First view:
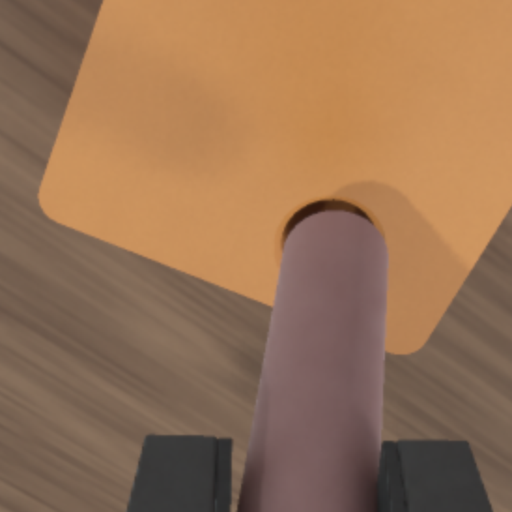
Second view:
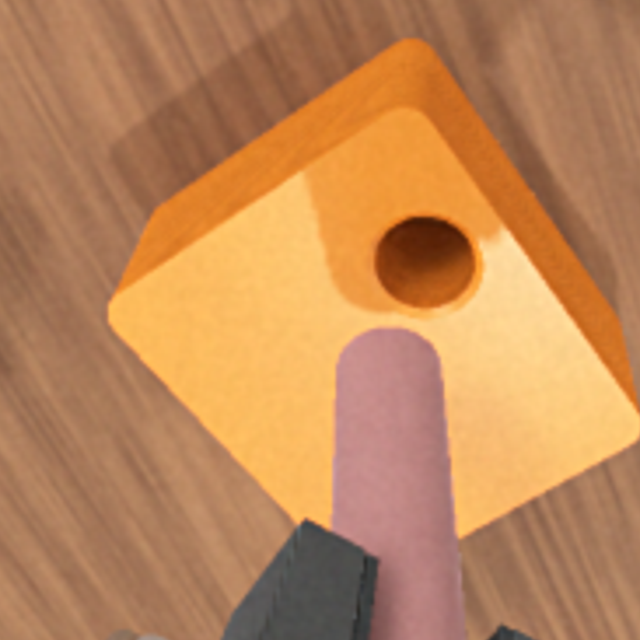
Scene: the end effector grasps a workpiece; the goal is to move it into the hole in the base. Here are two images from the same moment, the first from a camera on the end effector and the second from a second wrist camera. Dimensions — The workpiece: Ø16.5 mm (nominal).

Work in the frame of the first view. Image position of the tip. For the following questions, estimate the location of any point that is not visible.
(335, 253)
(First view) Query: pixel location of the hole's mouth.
(329, 247)
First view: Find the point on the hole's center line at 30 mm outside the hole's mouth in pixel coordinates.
(332, 342)
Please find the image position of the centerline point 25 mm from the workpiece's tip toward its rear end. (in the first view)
(326, 339)
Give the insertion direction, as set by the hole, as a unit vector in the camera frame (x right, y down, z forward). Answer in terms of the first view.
[0.05, -0.65, 0.76]
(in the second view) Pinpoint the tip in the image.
(389, 365)
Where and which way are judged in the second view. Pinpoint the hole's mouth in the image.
(424, 267)
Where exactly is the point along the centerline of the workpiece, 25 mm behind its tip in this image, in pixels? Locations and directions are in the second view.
(391, 460)
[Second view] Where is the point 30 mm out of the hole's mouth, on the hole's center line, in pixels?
(420, 356)
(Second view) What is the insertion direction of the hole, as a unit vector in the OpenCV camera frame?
[-0.03, -0.56, 0.83]
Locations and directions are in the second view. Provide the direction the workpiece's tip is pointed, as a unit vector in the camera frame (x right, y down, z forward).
[-0.08, -0.59, 0.80]
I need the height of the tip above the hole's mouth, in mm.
19.0
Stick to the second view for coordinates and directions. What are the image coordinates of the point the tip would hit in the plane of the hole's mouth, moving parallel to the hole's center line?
(393, 308)
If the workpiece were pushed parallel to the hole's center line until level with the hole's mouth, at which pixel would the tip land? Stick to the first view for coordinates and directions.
(333, 197)
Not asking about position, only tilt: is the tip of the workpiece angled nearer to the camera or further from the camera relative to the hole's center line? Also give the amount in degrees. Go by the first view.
1° further
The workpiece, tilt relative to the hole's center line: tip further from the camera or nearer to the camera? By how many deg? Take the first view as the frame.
1° further
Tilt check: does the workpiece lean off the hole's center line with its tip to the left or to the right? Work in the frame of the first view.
Right
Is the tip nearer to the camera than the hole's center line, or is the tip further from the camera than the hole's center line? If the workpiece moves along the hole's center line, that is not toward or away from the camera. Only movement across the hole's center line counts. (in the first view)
Nearer
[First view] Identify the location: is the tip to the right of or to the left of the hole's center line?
Right
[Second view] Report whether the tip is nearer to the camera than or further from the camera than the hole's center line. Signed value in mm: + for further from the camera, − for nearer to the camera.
+8.2
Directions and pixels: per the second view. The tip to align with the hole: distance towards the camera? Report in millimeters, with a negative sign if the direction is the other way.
+8.2
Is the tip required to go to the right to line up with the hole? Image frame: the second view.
Yes
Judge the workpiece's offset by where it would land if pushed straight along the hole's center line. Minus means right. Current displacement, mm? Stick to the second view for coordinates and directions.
4.7 mm
